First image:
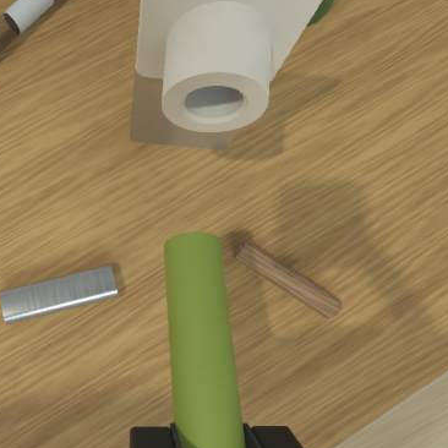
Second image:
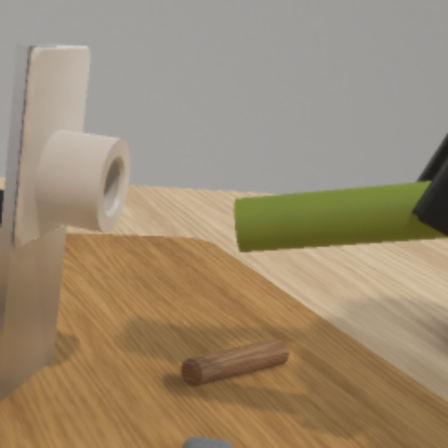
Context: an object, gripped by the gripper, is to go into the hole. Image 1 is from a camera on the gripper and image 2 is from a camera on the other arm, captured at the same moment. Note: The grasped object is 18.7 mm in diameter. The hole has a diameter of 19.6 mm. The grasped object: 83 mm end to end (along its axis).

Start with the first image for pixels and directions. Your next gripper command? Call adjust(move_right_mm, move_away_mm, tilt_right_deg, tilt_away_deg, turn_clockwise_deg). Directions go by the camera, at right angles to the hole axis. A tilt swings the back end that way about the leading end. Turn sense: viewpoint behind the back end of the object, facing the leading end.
adjust(4.1, -4.9, -8, 13, 0)
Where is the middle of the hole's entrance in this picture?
(213, 106)
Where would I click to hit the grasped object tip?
(191, 244)
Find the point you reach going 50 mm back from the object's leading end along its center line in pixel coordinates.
(205, 403)
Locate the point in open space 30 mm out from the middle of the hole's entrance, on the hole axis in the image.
(208, 190)
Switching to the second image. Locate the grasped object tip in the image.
(238, 225)
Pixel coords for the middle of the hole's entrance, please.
(114, 186)
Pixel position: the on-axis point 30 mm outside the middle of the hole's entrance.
(193, 200)
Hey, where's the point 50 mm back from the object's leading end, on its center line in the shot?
(393, 213)
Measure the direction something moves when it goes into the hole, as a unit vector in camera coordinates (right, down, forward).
[-0.90, -0.17, 0.39]
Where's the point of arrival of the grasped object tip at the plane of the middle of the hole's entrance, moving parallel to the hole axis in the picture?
(109, 202)
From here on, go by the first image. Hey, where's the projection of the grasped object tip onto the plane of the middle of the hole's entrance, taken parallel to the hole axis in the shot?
(200, 114)
